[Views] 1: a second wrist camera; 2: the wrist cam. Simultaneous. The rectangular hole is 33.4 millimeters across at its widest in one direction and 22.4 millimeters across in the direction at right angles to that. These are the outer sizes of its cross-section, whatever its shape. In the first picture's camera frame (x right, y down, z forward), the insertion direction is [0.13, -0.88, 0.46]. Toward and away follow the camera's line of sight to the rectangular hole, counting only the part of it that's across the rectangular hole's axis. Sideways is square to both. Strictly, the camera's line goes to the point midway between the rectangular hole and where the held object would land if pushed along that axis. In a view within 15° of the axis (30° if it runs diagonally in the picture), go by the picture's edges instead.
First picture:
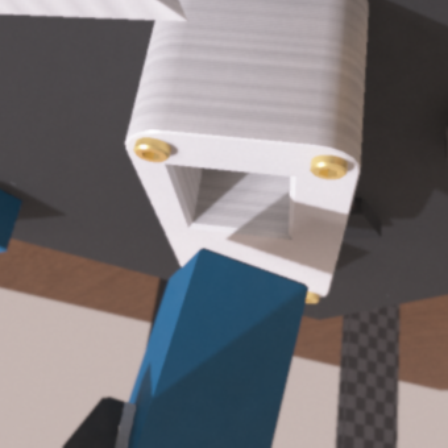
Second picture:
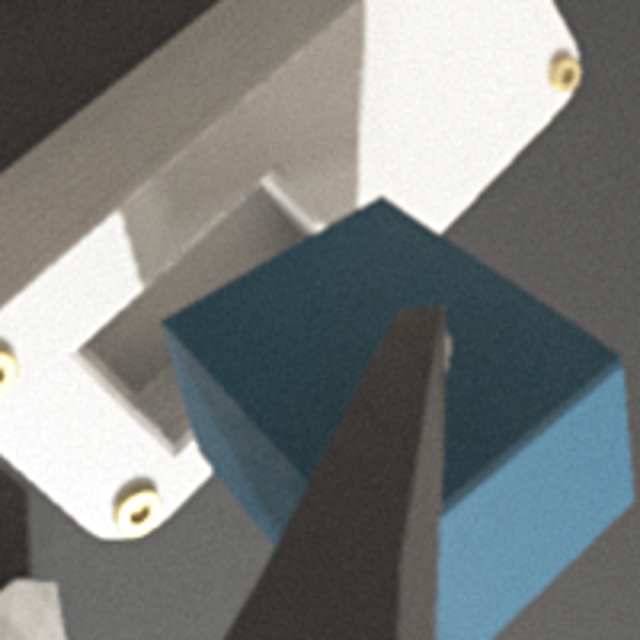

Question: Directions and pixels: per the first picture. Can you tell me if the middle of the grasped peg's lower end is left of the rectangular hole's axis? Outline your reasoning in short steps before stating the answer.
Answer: Leading end at (233, 279), rectangular hole at (235, 205)
Gap along the axis ≈ 14.2 mm
Pushed straight in, it lands at (242, 214)
Its miss has a component of 8.3 px right
Scale that way ≈ 4.75 px/mm
Offset = 8.3 / 4.75 = 1.7 mm
Answer: No

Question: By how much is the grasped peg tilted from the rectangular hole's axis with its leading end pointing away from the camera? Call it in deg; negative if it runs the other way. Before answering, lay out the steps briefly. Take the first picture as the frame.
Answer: If it were straight, the grasped peg would be seen about 75° from end-on
It's seen about 77° from end-on
Its tail end leans 77 - 75 = 2° away from the camera, so its leading end points toward the camera
Answer: -2

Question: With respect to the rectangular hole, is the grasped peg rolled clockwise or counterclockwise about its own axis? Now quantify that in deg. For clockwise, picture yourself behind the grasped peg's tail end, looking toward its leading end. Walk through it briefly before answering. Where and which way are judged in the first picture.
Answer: Across its leading end, its midline runs from (187, 263) to (278, 295)
Matched to the rectangular hole, that would run from (186, 267) to (281, 292)
So it's rolled about 19° clockwise
Answer: Clockwise, 19°

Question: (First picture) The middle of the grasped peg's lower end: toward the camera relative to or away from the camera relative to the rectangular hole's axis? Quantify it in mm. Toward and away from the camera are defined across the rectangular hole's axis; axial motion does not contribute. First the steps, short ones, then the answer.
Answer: The first picture: leading end at (233, 279), rectangular hole at (235, 205)
The second picture: leading end at (291, 316), rectangular hole at (226, 308)
Let g be the gap along the axis, d the offset away from the first picture's camera, and s the offset to the right in the first picture
s ≈ 1.7 mm
In the first picture it looks 14.9 mm out along the axis: 0.93 g + 0.36 d = 14.9
In the second picture it looks -4.8 mm across the axis (down is positive): -0.99 d - 0.17 s = -4.8
Solving: g = 14.3 mm, d = 4.6 mm
Answer: Away, 4.6 mm

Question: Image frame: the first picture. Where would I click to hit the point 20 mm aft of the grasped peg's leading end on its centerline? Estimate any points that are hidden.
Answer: (204, 380)

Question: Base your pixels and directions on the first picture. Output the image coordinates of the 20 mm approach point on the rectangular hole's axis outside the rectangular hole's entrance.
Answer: (221, 302)

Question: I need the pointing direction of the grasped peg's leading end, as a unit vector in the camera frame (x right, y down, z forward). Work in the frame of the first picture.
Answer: [0.26, -0.86, 0.44]

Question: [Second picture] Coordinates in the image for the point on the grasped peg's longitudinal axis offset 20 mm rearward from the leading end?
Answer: (377, 393)

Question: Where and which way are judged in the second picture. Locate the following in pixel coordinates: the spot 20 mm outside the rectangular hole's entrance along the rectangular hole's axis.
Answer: (288, 368)

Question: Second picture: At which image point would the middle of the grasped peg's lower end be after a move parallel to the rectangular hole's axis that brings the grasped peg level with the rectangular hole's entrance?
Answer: (248, 278)
